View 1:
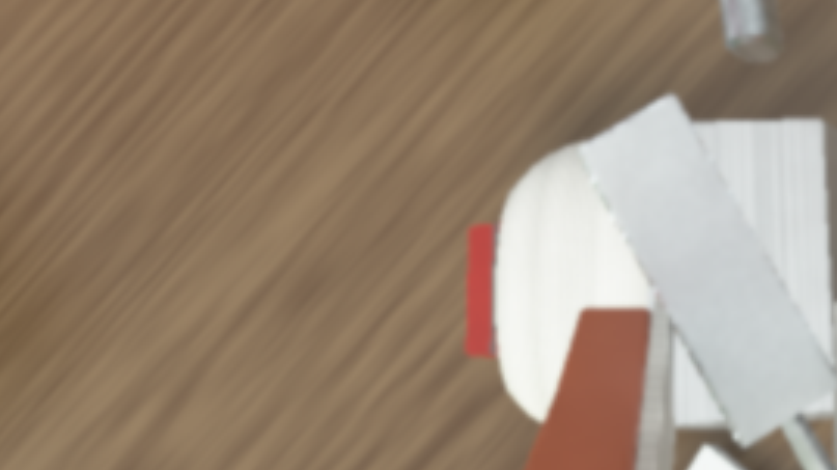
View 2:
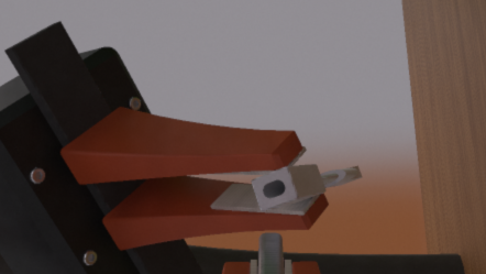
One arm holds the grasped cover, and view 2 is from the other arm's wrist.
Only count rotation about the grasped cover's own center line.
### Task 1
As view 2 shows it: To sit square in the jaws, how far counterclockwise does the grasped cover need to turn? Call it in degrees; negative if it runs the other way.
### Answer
-5
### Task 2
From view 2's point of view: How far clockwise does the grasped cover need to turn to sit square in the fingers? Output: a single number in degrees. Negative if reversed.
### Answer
5
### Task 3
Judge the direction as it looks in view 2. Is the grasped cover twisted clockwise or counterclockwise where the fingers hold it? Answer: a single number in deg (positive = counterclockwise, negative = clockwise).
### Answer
5
